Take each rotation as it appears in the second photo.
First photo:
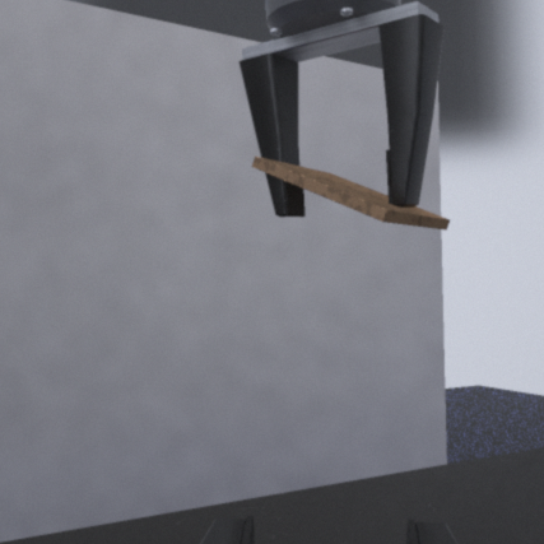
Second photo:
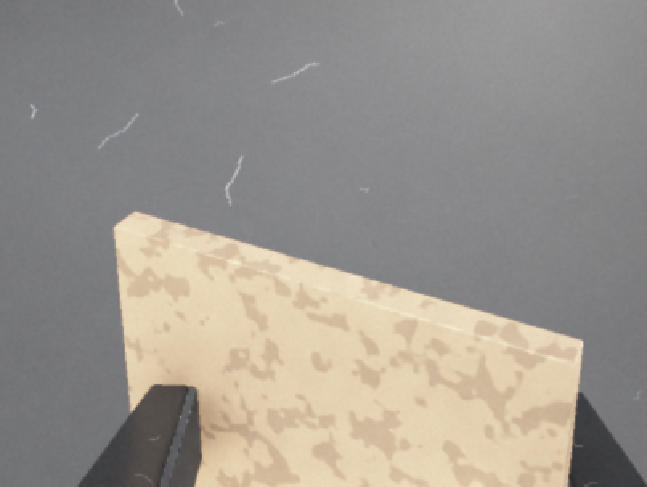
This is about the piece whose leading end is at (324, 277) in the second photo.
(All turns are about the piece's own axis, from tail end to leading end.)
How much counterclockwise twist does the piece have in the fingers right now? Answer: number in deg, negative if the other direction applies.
-24
